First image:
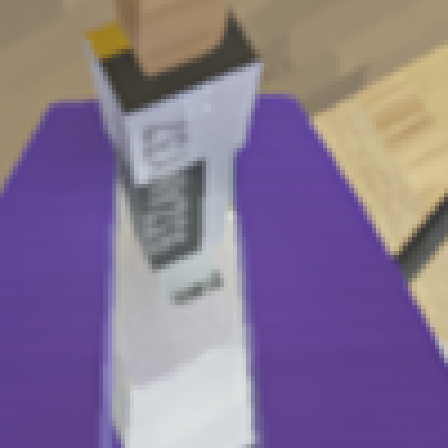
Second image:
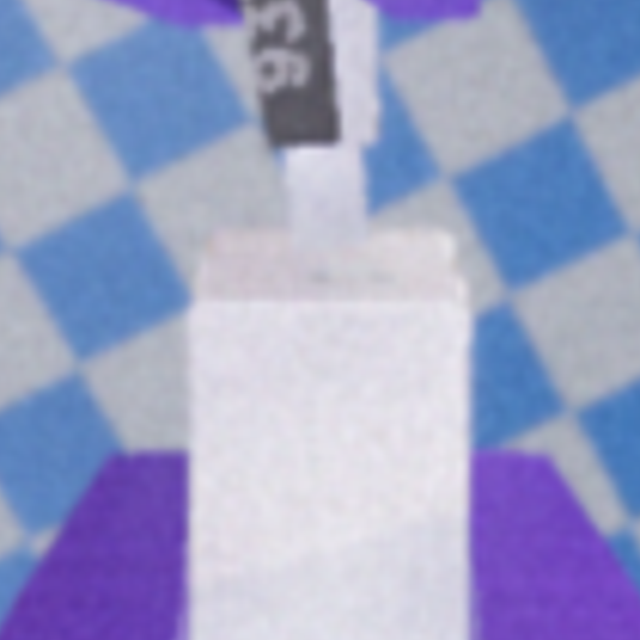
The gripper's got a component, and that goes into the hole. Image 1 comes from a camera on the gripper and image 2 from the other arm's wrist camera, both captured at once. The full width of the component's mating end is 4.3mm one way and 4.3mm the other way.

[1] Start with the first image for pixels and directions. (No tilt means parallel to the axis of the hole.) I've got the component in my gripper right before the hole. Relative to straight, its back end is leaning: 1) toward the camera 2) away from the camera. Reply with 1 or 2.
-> 1
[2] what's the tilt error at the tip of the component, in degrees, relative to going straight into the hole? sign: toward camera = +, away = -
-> -3°
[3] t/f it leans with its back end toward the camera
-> true
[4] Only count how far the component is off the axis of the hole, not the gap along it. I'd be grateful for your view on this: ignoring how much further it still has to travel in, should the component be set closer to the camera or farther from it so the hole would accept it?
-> farther
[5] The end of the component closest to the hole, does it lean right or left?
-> It leans right.
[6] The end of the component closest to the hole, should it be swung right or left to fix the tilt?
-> It should be swung left.
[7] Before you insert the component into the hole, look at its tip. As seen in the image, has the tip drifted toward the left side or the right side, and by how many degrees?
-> The right side, 4 degrees
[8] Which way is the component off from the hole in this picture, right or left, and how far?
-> Left, 1.0 mm
